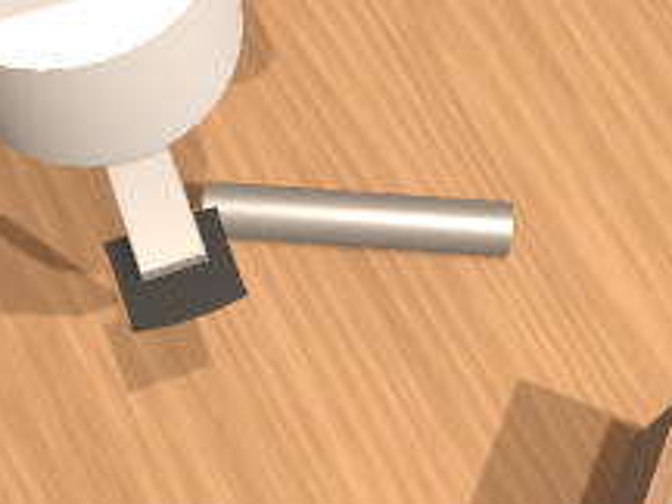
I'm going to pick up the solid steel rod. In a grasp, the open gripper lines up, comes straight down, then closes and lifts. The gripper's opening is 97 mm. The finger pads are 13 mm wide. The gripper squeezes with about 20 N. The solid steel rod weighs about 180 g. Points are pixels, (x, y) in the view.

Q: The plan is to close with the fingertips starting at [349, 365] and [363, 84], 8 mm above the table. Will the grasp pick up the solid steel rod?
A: Yes.
